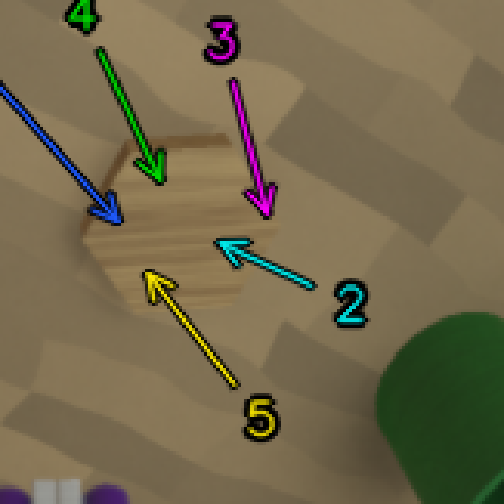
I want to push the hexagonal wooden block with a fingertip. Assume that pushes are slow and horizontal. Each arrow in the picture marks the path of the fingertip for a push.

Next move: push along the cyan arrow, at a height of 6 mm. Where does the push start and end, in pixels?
From (311, 285) to (220, 243)

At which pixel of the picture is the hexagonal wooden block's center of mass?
(180, 224)

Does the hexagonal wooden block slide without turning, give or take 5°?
Yes
